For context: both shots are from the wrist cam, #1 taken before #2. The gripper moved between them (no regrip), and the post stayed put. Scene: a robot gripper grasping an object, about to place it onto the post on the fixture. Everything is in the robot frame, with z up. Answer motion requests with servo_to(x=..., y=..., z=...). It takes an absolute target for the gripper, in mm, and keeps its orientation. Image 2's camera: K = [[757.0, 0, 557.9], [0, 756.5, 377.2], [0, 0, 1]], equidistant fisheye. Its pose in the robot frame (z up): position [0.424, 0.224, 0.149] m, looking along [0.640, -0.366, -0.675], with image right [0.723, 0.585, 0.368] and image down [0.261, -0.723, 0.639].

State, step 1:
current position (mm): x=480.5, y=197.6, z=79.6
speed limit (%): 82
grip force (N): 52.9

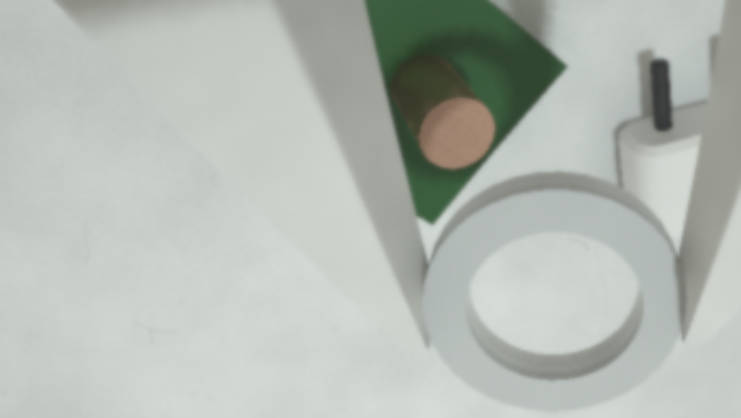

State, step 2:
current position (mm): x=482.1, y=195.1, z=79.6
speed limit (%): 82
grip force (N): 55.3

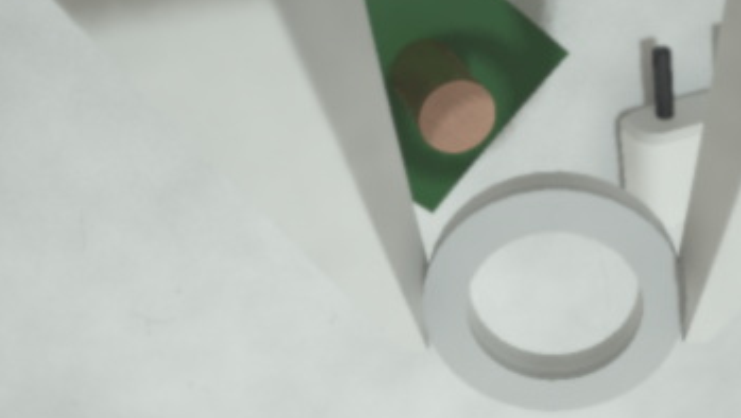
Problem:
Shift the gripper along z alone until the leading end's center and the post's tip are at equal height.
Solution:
servo_to(x=482.1, y=195.1, z=36.6)
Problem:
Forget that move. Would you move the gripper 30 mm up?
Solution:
servo_to(x=482.1, y=195.1, z=109.6)
